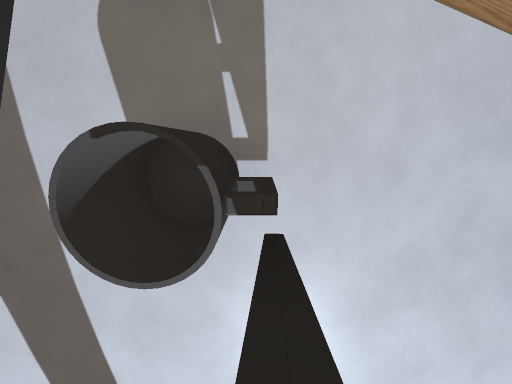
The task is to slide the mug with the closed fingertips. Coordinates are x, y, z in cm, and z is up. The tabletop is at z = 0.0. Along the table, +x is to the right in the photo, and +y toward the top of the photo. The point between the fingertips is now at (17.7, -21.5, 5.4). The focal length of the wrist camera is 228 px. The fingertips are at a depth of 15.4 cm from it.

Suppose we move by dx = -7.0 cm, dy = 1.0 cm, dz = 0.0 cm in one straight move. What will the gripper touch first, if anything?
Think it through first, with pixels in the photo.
Path of the gripper's tip: (273, 242) to (168, 227)
Height above the table: 5.4 cm to 5.4 cm
After 2.7 cm, a finger hits the mug at (204, 263).
Answer: The mug

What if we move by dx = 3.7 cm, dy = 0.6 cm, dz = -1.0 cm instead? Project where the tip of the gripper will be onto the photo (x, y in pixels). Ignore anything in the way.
(325, 230)

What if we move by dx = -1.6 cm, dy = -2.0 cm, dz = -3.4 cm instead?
(251, 247)

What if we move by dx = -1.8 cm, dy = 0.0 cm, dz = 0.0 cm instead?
(247, 242)

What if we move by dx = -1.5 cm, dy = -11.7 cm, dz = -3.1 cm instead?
(253, 347)

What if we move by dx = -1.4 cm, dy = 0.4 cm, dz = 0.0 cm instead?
(252, 237)

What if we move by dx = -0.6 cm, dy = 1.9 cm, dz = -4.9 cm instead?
(263, 197)
